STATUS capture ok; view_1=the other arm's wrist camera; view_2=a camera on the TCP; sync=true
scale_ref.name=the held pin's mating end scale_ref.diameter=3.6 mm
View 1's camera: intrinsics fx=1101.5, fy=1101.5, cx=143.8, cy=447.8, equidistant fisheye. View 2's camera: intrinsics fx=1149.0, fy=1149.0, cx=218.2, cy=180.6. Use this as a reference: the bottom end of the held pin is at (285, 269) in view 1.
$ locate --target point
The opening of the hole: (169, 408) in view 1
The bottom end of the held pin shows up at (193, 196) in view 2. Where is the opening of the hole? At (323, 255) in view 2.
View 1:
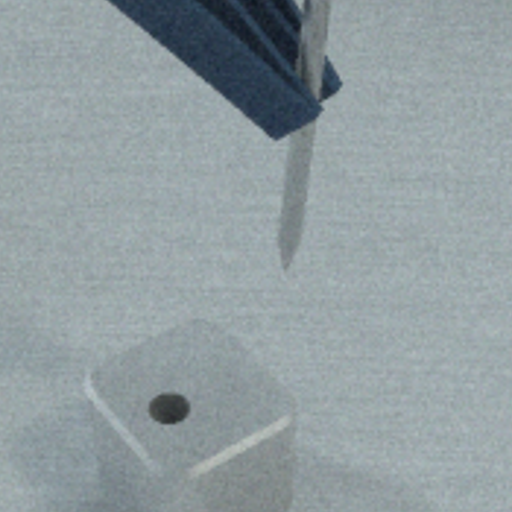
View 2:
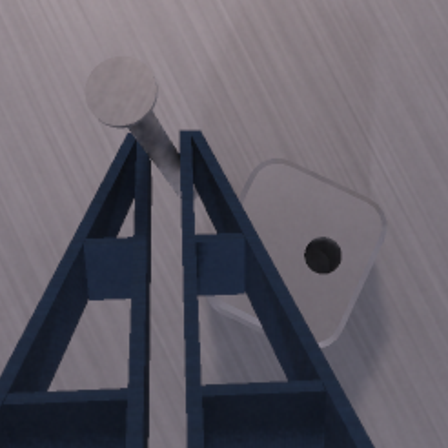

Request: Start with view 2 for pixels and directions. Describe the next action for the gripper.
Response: Swing the held pin's rear end 6 degrees right and 3 degrees down in the image, pivoting on its tip. Move the held pin 22 mm right and 8 mm down in the image. Then push it straight in.
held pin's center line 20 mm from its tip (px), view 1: (299, 156)
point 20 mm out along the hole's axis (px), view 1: (160, 311)
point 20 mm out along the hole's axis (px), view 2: (335, 243)
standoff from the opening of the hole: 14 mm
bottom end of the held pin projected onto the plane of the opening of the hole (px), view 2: (194, 208)
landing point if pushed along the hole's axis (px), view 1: (283, 336)
